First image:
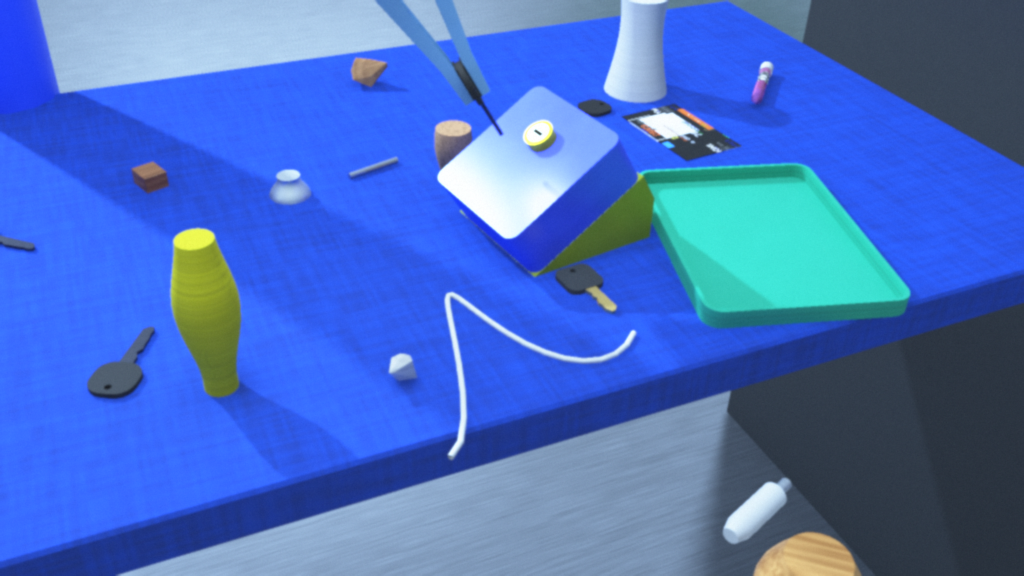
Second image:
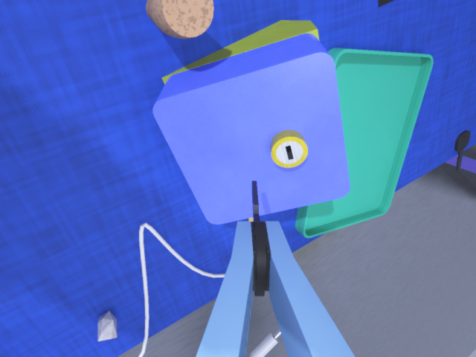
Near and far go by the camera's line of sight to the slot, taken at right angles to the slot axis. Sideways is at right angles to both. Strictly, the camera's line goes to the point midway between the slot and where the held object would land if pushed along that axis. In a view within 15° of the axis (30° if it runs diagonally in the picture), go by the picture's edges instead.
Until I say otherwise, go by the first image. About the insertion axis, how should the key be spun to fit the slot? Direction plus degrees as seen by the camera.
CCW 17°
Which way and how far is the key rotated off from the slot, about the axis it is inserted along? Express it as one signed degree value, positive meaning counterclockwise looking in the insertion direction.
-17°
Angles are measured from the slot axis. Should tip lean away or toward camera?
toward
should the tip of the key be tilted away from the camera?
no
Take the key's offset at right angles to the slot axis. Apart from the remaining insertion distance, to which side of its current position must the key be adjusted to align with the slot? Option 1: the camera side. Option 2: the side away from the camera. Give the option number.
2
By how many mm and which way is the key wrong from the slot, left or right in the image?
20 mm left
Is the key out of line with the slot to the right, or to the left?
left
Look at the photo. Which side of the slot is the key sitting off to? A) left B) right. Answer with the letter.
A
